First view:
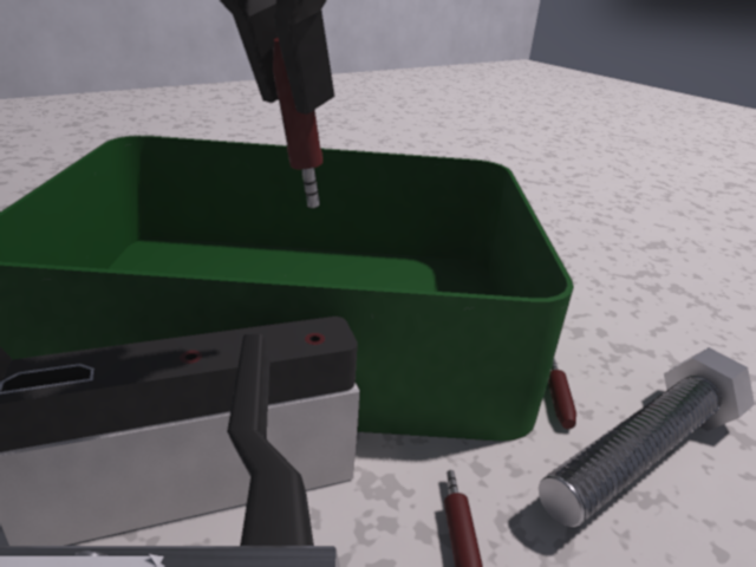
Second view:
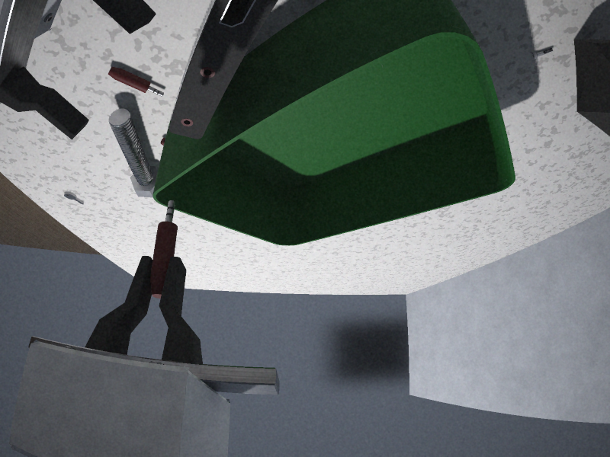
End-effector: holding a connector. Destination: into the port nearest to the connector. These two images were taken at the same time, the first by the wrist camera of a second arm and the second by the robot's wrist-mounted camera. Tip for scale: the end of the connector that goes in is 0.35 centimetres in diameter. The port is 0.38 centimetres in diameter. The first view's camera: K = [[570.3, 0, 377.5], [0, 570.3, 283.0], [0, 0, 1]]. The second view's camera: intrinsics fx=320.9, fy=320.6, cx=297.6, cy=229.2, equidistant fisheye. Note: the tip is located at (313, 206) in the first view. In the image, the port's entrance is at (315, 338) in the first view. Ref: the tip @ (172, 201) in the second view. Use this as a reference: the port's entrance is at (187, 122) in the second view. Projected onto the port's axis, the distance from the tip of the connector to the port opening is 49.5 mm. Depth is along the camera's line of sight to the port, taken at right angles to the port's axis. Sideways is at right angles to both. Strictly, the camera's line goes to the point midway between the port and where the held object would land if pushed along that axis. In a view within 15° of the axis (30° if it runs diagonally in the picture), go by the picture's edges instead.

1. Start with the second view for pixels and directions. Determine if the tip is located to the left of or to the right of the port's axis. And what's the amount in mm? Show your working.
Tip at (172, 201), port at (187, 122)
Gap along the axis ≈ 49.5 mm
Pushed straight in, it lands at (188, 121)
Its miss has a component of 0.7 px to the right
Scale that way ≈ 1.75 px/mm
Offset = 0.7 / 1.75 = 0.4 mm
Final answer: 0.4 mm right
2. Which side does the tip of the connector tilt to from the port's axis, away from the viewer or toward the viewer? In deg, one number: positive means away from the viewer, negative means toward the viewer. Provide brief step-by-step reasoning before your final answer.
If it were straight, the connector would be seen about 67° from end-on
It's seen about 57° from end-on
Its back end leans 67 - 57 = 10° toward the viewer, so its tip points away from the viewer
Final answer: 10
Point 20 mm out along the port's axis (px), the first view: (315, 289)
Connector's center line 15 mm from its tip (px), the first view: (306, 159)
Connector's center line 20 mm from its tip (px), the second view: (166, 237)
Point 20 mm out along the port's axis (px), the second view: (180, 151)
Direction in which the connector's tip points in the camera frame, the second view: [-0.06, -0.87, 0.49]
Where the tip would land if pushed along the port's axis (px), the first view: (312, 338)
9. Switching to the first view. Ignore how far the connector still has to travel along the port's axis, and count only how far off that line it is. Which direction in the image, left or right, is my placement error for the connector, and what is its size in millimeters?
Left, 1.0 mm
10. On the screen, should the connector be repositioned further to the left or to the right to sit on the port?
It should be repositioned further to the right.
